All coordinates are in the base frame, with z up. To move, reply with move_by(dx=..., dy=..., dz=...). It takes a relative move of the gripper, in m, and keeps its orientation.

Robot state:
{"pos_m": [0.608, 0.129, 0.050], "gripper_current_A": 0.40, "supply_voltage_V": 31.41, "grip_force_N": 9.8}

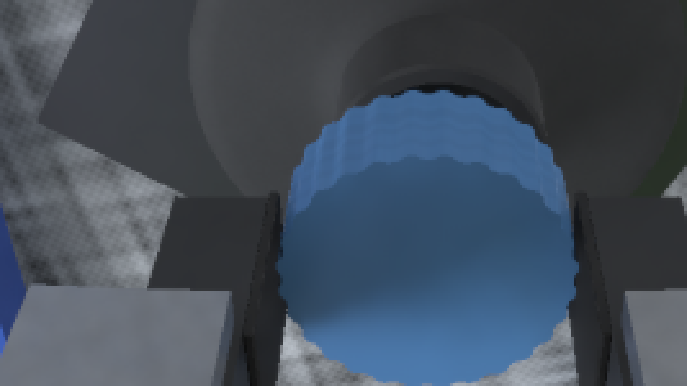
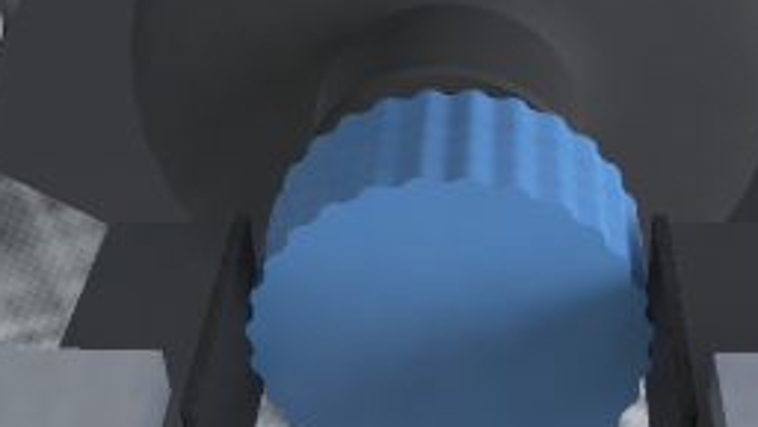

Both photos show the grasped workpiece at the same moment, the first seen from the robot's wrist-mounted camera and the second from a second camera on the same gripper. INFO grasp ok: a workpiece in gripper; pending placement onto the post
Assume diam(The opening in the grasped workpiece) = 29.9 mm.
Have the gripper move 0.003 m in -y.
move_by(dx=0.000, dy=-0.003, dz=0.000)
